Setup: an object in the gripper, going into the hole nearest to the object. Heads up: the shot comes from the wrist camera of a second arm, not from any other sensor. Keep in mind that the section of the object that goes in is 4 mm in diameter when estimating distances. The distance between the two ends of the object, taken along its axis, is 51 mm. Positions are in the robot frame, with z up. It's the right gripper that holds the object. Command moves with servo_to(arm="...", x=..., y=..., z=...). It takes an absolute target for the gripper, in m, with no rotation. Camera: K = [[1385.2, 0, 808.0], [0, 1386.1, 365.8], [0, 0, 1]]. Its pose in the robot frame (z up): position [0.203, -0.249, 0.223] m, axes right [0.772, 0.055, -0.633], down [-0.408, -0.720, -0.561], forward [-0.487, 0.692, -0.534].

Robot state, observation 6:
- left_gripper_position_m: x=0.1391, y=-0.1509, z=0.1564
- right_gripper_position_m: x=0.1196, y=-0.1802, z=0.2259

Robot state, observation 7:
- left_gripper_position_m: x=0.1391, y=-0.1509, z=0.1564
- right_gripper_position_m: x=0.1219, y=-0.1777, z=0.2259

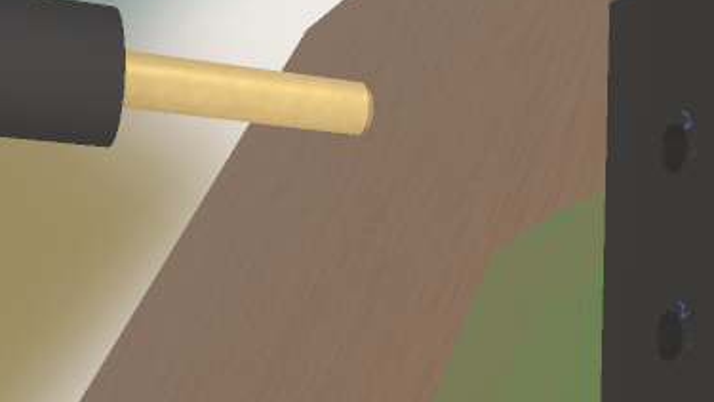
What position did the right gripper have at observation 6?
x=0.1196, y=-0.1802, z=0.2259
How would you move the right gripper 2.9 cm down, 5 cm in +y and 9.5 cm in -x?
servo_to(arm="right", x=0.0269, y=-0.1277, z=0.1969)
